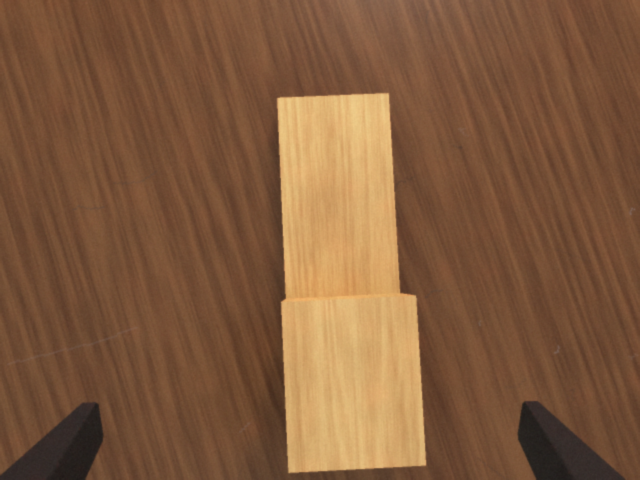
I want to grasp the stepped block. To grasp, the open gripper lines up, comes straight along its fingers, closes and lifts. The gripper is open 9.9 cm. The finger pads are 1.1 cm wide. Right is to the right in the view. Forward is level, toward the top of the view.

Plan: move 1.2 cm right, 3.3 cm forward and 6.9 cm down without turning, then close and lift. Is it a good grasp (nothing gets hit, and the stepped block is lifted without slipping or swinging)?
Yes.
